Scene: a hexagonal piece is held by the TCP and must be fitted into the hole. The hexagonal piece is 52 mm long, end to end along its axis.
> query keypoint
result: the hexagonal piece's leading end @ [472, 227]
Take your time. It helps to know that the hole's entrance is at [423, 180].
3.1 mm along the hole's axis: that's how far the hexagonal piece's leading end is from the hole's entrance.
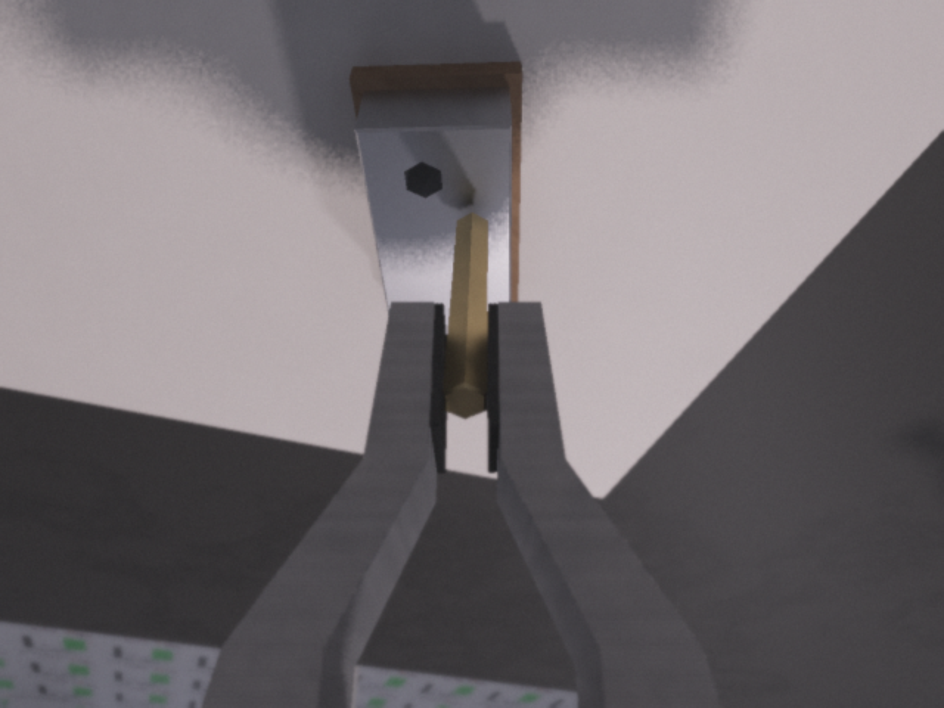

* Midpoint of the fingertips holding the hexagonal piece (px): [467, 334]
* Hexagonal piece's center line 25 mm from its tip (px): [469, 297]
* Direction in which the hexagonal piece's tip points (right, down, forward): [0.01, -0.63, 0.77]
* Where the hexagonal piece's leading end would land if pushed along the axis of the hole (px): [472, 218]
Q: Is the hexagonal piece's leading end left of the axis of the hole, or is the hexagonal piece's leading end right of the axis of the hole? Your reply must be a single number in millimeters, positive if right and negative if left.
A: 10
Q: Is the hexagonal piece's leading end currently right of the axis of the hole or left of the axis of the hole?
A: Right
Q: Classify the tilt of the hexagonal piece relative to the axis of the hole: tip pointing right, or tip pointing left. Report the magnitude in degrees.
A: 1 degree right
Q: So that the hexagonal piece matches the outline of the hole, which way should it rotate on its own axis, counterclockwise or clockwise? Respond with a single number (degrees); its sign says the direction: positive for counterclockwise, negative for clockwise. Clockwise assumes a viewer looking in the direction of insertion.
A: 2
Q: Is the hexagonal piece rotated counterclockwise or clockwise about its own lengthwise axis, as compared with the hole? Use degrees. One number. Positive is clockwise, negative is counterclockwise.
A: 2
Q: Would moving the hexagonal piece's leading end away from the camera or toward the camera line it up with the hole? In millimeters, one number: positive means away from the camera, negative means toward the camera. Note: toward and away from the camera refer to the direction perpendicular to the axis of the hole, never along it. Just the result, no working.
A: -8
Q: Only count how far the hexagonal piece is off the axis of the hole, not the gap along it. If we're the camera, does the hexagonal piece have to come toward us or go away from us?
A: toward us
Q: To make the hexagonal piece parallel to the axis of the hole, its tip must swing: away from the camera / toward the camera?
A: Toward
